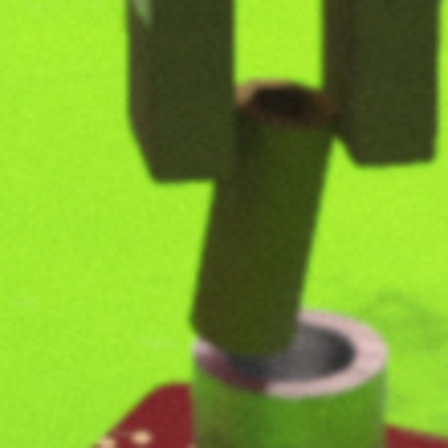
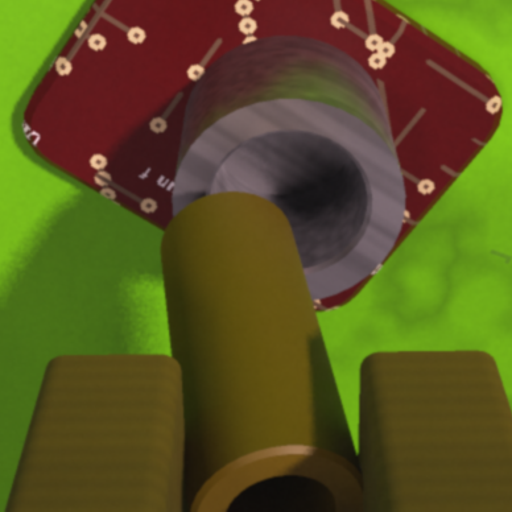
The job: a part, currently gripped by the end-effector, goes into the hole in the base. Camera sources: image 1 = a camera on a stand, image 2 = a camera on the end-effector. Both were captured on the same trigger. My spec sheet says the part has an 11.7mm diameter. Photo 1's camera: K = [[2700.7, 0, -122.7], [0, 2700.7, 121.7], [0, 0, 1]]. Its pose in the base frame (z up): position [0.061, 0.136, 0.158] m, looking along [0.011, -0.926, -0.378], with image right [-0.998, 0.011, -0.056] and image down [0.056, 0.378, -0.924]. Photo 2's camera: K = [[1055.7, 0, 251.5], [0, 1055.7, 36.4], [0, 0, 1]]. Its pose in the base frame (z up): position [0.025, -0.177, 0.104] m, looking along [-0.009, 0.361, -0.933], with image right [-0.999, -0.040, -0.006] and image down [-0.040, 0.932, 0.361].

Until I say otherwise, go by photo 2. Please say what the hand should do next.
Swing the part's rear end 9 deg to the left and 6 deg toward the viewer, pivoting on its leading end. Shift the part 5.5 mm to the right and 1.8 mm toward the viewer. Then push it straight in.
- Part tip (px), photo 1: (241, 327)
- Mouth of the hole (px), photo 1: (288, 350)
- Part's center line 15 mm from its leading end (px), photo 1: (264, 207)
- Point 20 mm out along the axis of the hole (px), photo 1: (288, 183)
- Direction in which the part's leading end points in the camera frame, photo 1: [-0.10, 0.88, 0.46]
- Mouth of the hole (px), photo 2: (288, 205)
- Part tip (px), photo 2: (227, 246)
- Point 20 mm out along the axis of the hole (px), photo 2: (295, 344)
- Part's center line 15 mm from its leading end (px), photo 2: (251, 371)
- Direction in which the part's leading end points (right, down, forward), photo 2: [-0.14, -0.45, 0.88]
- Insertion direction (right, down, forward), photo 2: [0.01, -0.36, 0.93]
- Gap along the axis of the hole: 4.1 mm
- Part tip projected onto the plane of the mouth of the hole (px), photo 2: (228, 221)
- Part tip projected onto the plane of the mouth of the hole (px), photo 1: (241, 361)

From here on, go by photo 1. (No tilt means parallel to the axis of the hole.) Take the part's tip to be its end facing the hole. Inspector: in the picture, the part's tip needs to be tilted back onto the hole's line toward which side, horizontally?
Right

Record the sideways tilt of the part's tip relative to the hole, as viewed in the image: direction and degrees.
Left, 10°

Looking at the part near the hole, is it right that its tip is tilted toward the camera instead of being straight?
No

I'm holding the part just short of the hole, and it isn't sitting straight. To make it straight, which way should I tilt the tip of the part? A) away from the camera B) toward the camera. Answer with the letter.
B
